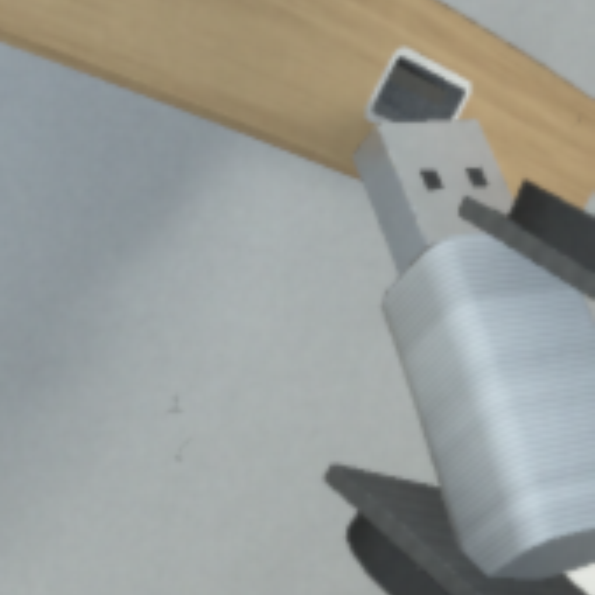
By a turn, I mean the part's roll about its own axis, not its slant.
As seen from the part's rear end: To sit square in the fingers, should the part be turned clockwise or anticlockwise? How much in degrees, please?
23 degrees clockwise
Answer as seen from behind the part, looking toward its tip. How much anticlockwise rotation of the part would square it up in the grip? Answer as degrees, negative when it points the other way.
-23
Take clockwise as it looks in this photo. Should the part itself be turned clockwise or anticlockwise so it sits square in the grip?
Clockwise
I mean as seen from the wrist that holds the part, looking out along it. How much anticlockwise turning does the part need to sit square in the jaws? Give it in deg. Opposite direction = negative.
-23
